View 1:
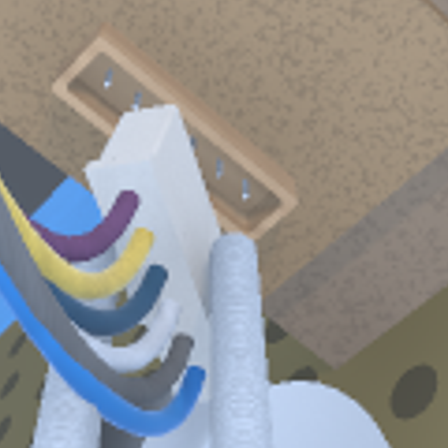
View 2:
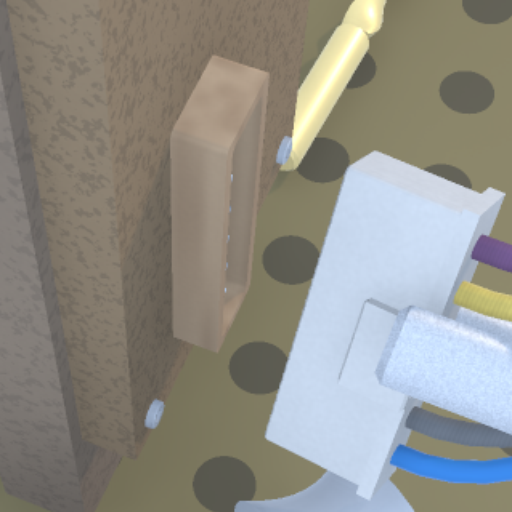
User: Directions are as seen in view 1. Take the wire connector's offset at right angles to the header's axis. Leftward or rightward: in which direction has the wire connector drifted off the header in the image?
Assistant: Rightward
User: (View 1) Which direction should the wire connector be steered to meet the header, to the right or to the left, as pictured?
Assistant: It should be steered to the left.
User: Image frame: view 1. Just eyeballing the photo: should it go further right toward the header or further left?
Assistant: It should go further left.
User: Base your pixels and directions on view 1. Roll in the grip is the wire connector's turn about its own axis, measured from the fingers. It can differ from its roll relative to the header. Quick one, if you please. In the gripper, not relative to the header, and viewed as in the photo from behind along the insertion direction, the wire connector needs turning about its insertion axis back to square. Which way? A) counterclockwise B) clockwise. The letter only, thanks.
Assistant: B
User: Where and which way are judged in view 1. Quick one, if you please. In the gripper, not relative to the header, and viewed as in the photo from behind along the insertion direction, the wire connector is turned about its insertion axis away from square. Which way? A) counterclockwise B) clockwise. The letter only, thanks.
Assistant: A
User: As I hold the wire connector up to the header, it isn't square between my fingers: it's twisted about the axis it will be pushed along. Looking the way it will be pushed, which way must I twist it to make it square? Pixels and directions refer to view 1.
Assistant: Clockwise
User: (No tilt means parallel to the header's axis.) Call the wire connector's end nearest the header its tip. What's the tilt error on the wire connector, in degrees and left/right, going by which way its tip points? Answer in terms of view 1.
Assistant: 10° right
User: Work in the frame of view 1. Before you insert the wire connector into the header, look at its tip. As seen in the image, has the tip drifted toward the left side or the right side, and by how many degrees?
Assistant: The right side, 10 degrees
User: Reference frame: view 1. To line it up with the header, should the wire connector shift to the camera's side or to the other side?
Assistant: the camera's side
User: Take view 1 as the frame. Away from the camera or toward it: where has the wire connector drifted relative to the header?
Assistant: Away from it
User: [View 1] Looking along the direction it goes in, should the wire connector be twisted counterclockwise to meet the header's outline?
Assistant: Yes.
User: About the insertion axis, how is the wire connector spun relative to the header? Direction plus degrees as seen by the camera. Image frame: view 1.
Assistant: CW 31°
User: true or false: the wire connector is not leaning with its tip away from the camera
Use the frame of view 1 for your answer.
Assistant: true
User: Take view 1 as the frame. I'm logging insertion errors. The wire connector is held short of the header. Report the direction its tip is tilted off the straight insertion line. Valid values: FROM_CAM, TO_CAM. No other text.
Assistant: TO_CAM
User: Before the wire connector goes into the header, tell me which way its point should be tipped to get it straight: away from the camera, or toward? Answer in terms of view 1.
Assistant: Away
